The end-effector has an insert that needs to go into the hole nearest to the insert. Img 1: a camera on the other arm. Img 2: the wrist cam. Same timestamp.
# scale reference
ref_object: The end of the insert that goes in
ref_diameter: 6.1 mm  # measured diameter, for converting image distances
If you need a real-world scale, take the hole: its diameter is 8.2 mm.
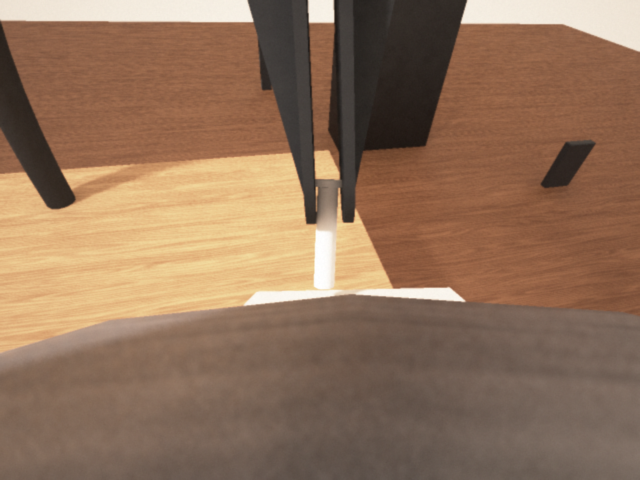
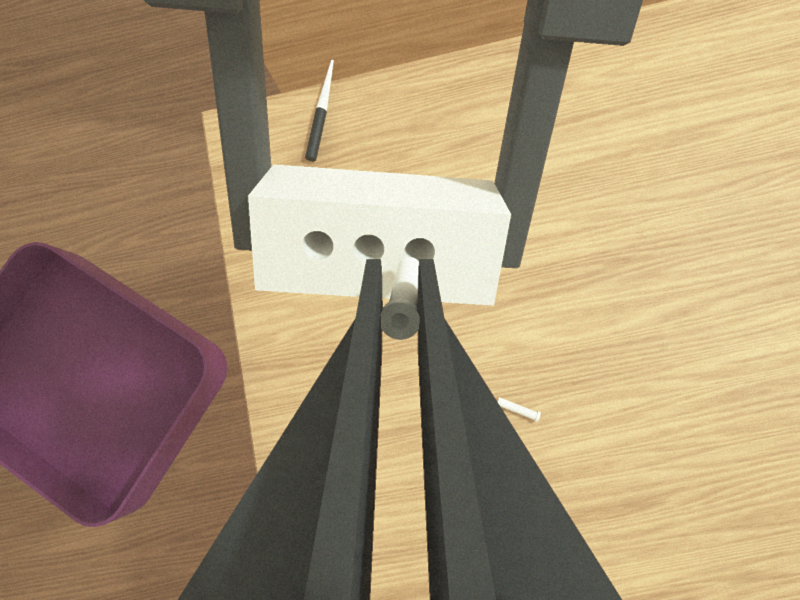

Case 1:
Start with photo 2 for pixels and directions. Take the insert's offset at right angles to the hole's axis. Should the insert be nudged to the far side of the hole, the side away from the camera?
No
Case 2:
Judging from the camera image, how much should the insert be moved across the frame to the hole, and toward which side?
2.9 mm toward the right
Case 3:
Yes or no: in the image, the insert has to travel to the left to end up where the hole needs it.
No
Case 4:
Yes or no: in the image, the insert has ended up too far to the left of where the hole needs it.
Yes
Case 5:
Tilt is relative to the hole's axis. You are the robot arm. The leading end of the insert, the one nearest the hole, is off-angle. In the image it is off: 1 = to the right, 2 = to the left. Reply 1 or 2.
1
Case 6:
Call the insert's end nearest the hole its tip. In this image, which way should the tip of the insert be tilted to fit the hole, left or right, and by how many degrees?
Left, 4 degrees
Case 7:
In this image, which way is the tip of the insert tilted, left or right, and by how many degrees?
Right, 4 degrees
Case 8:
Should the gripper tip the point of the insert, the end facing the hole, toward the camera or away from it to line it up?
Toward the camera
